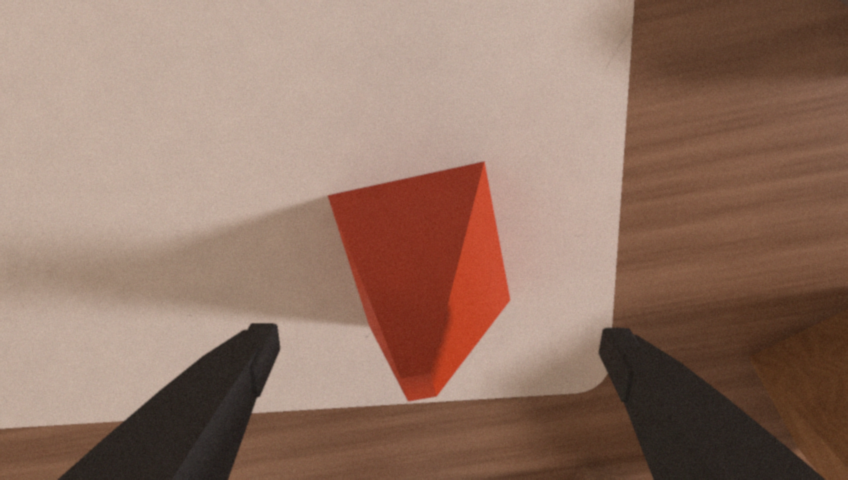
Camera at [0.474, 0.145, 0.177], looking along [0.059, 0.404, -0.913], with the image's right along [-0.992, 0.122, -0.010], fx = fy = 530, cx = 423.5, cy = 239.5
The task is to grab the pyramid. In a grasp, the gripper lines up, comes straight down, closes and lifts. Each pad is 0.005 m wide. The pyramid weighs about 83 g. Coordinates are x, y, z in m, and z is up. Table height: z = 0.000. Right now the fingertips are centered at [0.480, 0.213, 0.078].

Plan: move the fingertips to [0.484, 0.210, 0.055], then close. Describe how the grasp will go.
The fingers miss it, and close on air.
